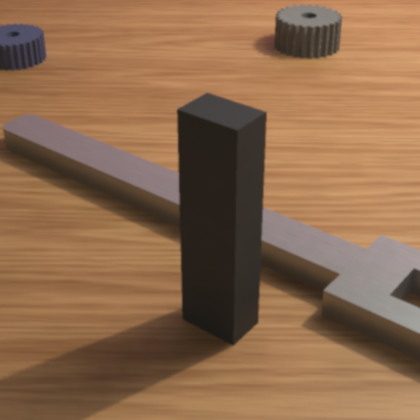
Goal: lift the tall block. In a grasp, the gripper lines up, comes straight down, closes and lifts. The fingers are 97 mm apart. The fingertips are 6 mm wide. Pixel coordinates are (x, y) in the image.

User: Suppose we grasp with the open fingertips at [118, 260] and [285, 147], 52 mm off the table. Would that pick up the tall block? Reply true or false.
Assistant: true
